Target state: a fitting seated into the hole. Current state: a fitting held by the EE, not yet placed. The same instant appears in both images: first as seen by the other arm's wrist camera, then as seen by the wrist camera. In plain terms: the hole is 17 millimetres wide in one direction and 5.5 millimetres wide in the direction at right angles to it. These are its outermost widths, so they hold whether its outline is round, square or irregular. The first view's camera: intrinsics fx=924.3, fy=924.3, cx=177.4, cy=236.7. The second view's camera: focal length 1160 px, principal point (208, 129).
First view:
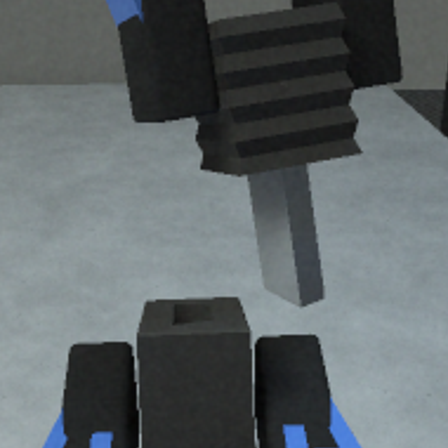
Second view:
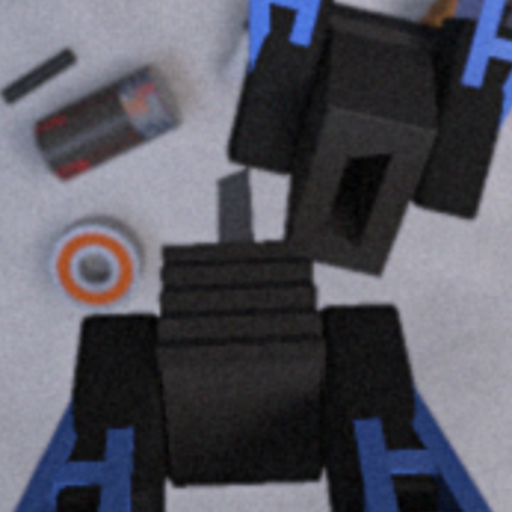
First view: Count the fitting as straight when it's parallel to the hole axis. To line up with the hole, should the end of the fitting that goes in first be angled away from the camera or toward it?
toward
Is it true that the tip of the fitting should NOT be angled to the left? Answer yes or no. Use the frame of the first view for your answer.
no
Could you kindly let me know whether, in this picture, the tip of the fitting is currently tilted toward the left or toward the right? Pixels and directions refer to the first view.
The tip is tilted toward the right.
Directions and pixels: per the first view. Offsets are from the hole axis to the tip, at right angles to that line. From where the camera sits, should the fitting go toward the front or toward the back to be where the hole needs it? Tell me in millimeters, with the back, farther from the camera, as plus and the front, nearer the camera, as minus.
-7.5 mm
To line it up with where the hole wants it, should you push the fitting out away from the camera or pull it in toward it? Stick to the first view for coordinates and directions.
Pull in
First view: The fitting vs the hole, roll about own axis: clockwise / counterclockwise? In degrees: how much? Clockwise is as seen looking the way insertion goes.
Counterclockwise, 14.6°
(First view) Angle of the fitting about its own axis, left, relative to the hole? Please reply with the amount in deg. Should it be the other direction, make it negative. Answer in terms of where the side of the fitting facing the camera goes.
-14.6
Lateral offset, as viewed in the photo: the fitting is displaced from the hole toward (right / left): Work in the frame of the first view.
Right
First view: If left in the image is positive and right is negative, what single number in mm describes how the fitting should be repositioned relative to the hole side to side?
+15.0 mm
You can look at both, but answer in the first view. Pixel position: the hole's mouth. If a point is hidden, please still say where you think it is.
(192, 312)
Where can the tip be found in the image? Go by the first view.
(295, 295)
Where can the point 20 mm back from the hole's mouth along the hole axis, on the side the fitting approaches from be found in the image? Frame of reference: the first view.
(186, 171)
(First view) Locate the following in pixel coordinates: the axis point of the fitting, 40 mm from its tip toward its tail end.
(257, 22)
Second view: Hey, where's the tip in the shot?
(234, 211)
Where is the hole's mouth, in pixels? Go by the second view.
(355, 197)
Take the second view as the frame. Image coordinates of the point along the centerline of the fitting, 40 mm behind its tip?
(243, 423)
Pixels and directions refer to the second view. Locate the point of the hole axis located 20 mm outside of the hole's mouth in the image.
(353, 295)
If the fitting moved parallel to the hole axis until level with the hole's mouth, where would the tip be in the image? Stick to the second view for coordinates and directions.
(235, 208)
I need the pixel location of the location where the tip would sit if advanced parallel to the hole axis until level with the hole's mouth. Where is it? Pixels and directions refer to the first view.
(296, 300)
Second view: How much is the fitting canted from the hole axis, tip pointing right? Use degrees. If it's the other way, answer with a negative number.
-7.1
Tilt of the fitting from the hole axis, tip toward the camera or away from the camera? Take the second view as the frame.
Away
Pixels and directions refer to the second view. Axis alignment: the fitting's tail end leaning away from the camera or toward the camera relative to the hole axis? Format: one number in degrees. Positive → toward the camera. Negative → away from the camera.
2.8
